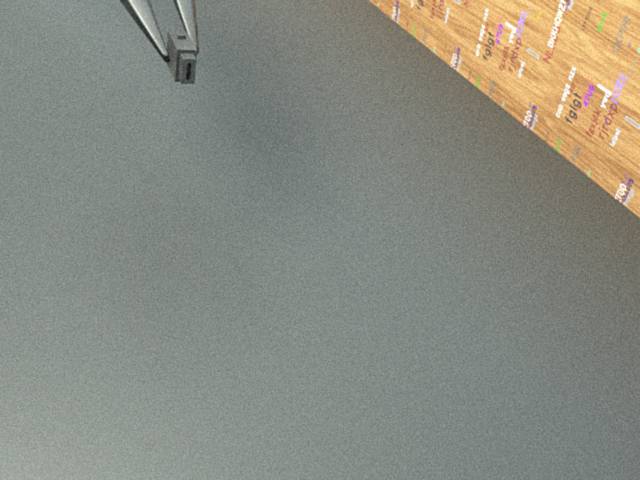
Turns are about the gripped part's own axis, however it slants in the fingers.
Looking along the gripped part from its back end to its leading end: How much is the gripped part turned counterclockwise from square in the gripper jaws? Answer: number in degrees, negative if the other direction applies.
19
